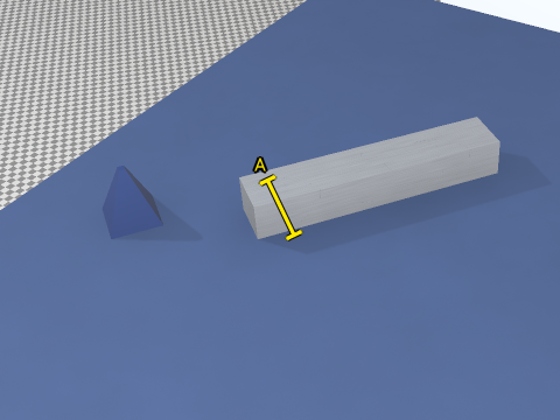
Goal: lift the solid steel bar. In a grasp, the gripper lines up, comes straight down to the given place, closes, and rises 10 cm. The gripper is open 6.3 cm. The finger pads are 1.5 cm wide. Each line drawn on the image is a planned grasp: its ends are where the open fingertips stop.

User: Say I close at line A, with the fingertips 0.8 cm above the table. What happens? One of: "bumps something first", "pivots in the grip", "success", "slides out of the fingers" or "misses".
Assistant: pivots in the grip
